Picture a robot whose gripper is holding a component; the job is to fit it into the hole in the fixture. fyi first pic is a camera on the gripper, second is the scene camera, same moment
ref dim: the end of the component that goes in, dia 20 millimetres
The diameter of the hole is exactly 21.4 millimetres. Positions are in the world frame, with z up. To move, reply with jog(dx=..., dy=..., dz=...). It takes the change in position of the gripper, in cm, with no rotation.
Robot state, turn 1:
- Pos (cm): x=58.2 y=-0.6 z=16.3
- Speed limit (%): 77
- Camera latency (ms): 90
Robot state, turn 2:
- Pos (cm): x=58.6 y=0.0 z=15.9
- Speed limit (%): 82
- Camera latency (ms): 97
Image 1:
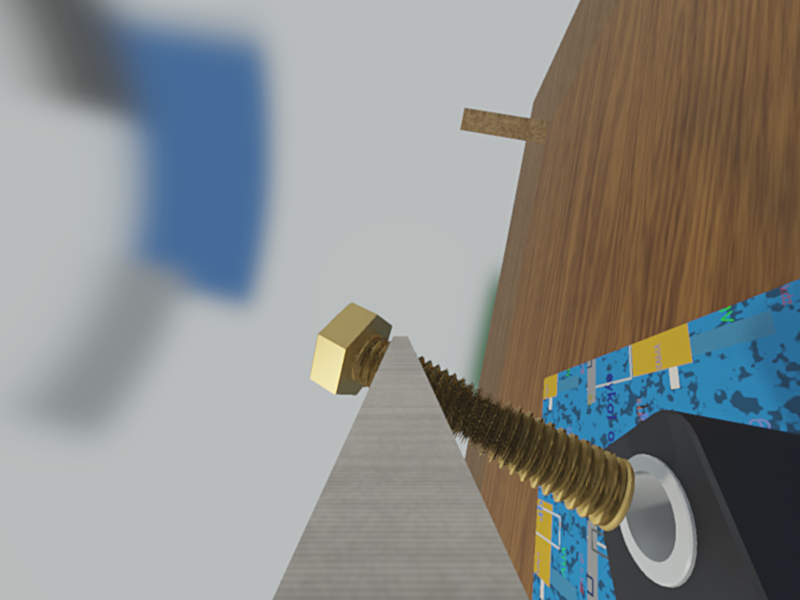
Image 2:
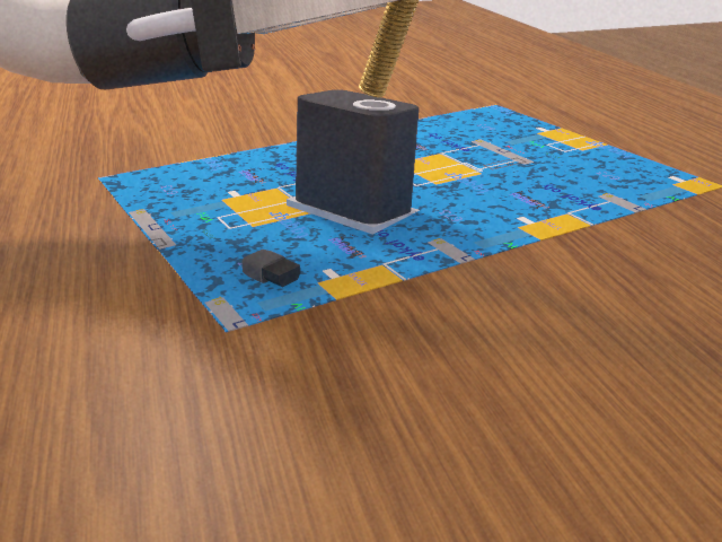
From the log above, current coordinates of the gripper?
x=58.6 y=0.0 z=15.9

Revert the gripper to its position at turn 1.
jog(dx=-0.4, dy=-0.6, dz=0.4)

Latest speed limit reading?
82%
